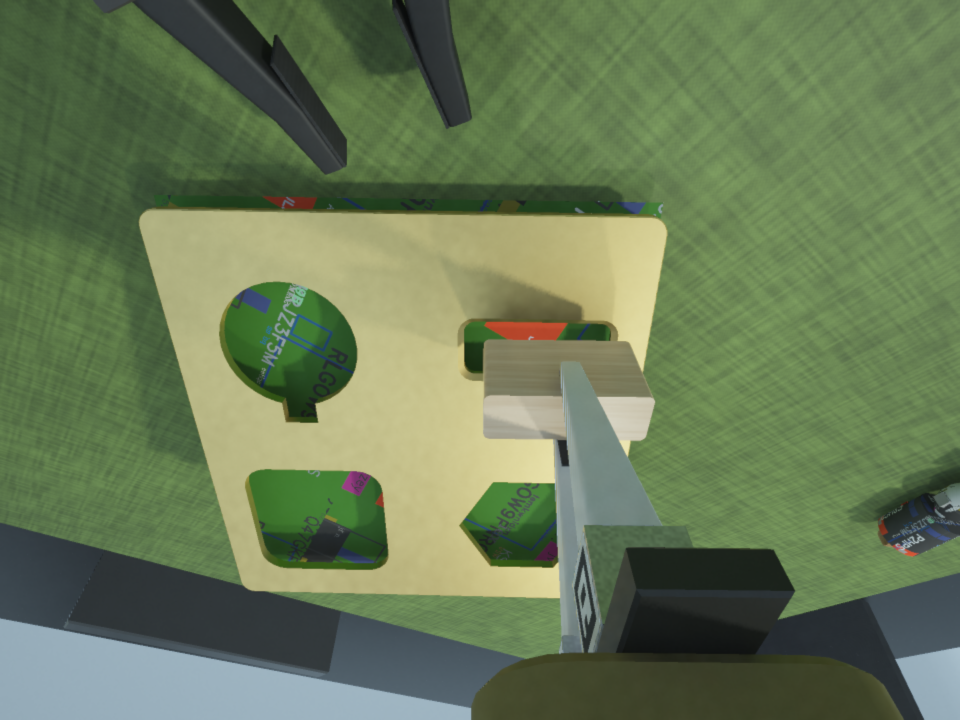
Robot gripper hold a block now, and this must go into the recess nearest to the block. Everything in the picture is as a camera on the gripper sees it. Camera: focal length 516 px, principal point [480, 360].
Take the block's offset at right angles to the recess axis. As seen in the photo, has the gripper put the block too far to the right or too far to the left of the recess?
It has put it too far to the right.
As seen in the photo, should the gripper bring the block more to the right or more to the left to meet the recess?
It should bring it more to the left.
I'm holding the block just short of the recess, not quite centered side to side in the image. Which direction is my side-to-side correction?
Leftward.
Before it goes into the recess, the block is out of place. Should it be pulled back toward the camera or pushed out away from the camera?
Pushed out
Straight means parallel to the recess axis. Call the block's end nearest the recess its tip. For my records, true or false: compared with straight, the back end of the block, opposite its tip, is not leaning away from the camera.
False
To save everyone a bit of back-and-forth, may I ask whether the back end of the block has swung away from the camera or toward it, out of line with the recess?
Away
